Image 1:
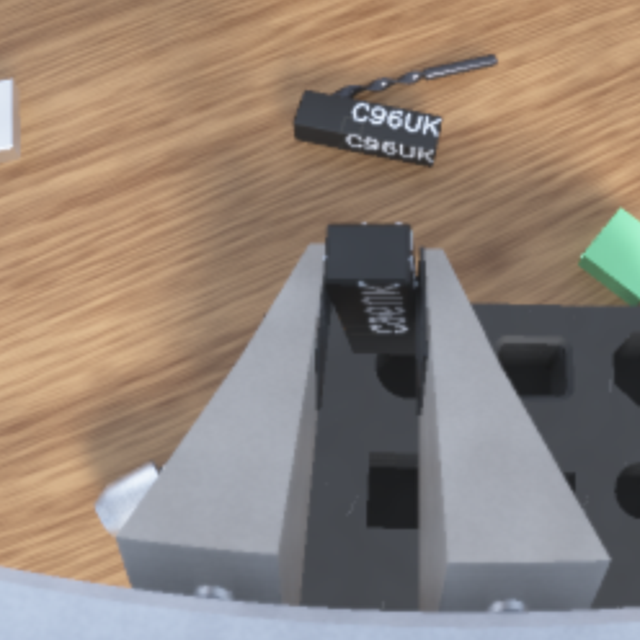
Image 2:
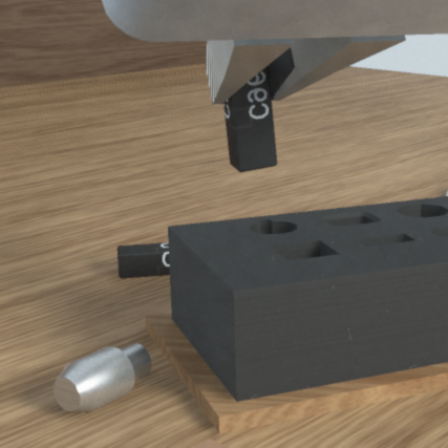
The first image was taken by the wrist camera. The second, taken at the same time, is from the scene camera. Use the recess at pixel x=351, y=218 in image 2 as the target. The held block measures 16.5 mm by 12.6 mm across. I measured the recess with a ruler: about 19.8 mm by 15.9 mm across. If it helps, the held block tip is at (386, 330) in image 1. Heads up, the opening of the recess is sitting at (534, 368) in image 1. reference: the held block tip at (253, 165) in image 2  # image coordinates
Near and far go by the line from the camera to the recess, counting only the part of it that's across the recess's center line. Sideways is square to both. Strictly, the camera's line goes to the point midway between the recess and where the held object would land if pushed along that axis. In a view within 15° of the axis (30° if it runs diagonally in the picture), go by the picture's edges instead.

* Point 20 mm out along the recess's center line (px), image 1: (548, 345)
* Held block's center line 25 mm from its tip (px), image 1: (379, 299)
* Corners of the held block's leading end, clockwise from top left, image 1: (358, 309), (416, 310), (415, 351), (355, 350)
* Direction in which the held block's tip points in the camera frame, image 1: [0.09, 0.46, 0.88]
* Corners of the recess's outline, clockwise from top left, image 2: (322, 216), (364, 212), (379, 220), (336, 225)
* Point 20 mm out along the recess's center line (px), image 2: (350, 173)
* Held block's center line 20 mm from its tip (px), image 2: (249, 118)
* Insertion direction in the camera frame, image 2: [-0.02, 0.97, 0.24]
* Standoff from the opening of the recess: 26.7 mm
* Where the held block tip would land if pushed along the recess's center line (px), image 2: (255, 229)
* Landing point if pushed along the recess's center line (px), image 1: (383, 362)
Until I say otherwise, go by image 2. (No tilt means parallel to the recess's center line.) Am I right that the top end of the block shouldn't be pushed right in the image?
No
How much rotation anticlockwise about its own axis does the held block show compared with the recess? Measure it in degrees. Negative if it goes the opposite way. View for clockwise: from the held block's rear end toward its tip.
0
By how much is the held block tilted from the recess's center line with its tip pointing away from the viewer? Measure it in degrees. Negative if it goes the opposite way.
5
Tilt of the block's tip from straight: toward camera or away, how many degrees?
Away, 5°
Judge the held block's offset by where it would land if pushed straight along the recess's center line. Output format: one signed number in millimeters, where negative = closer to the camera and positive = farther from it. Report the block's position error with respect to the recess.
-14.6
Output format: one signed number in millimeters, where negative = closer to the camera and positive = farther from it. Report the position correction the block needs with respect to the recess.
14.6
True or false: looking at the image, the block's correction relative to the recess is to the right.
True
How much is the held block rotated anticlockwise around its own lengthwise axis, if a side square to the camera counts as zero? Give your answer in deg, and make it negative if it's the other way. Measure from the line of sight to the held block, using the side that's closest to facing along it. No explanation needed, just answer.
17
